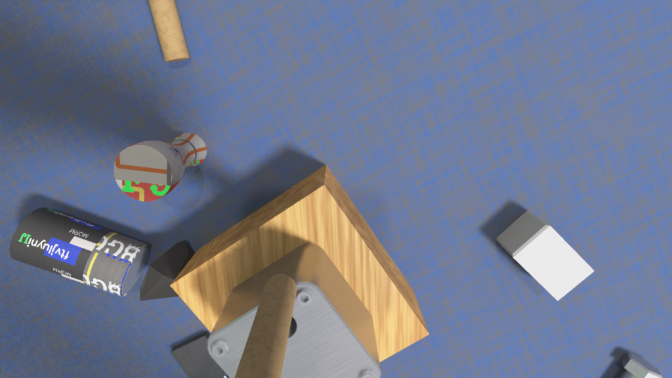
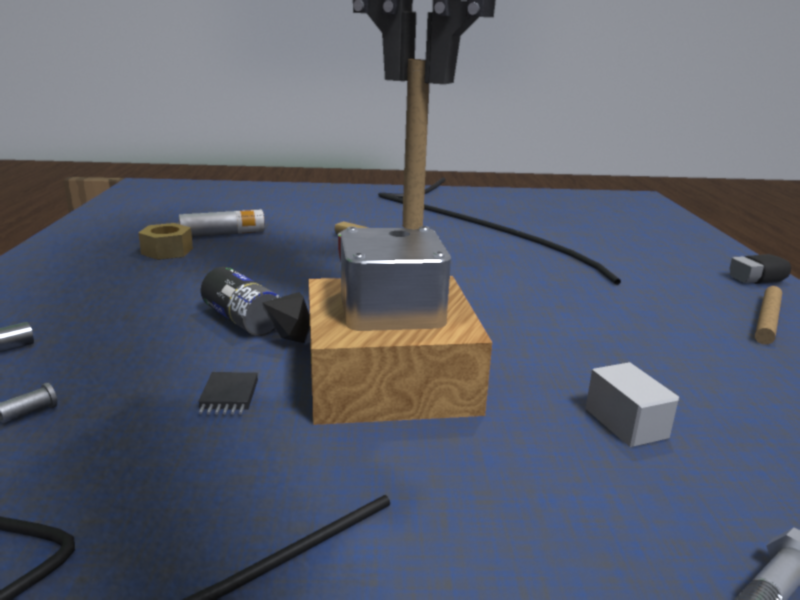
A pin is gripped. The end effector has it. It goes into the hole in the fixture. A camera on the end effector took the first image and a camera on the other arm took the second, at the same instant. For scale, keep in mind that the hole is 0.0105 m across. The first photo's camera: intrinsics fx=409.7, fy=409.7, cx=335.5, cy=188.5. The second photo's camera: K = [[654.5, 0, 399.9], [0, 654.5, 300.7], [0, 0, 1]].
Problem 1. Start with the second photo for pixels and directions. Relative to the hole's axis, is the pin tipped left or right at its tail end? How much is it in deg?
0.0°
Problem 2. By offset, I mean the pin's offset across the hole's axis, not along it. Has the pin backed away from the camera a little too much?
Yes
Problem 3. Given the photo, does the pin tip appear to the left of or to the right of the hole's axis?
Right
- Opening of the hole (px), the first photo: x=281, y=326
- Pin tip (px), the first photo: x=281, y=288
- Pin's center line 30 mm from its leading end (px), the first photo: x=266, y=346
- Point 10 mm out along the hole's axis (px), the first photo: x=277, y=344
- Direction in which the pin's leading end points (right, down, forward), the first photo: [0.00, -0.27, 0.96]
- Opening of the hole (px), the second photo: x=399, y=233
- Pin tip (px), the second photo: x=412, y=226
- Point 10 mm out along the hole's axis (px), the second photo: x=399, y=213
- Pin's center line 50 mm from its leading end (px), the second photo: x=416, y=123
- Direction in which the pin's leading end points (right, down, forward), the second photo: [-0.03, 0.92, 0.39]
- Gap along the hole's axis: 0 mm
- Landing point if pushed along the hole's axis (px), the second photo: x=412, y=226
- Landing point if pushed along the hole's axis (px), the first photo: x=281, y=288
